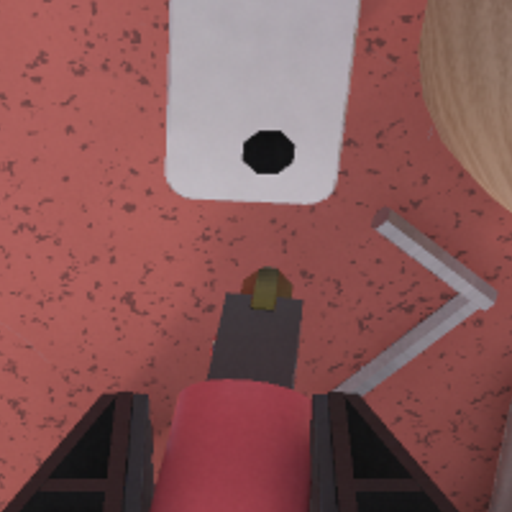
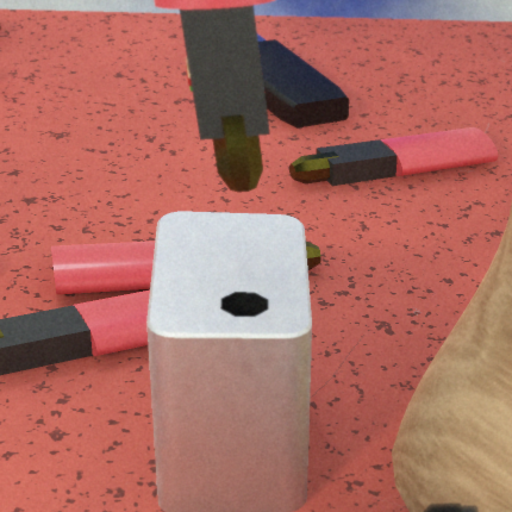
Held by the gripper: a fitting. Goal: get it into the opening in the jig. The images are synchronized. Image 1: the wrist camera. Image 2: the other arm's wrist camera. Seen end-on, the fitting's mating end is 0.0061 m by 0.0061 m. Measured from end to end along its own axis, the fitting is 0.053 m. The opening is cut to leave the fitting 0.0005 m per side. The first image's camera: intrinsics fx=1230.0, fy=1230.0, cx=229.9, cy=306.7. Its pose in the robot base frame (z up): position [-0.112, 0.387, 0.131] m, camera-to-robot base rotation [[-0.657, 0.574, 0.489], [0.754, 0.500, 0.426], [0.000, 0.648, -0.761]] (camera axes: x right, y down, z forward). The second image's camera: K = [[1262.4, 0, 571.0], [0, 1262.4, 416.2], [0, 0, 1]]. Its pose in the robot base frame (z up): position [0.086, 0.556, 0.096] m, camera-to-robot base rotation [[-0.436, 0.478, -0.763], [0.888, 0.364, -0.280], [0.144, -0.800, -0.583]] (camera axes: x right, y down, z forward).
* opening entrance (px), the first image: (268, 152)
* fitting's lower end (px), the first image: (269, 278)
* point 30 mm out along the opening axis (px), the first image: (274, 294)
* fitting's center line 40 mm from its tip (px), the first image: (231, 499)
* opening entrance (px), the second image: (244, 304)
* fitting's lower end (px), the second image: (243, 187)
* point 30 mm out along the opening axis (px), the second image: (243, 119)
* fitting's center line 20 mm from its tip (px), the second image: (222, 42)
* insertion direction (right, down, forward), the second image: [-0.14, 0.80, 0.58]
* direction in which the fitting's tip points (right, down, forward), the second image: [0.00, 0.85, 0.53]
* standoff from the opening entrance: 0.0218 m
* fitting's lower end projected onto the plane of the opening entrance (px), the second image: (244, 319)
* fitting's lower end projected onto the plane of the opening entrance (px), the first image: (265, 179)
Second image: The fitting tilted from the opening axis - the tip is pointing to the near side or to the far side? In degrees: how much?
near side, 6°
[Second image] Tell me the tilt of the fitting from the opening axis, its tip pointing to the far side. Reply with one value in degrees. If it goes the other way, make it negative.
-6
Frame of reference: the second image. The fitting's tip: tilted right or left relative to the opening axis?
right
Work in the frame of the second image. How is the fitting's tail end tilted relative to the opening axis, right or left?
left
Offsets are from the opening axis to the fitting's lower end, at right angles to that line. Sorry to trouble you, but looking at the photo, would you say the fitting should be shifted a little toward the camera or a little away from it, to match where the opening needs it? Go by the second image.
away
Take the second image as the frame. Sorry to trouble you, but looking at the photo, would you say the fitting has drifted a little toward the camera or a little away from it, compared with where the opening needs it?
toward
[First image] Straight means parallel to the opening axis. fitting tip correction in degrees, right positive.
-6
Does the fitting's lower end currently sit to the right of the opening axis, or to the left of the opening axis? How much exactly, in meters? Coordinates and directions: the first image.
left, 0.0005 m
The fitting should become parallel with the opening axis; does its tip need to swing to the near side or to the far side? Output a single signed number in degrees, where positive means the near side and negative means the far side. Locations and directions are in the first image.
7
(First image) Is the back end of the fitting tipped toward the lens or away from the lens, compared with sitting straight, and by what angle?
Toward the lens, 7°
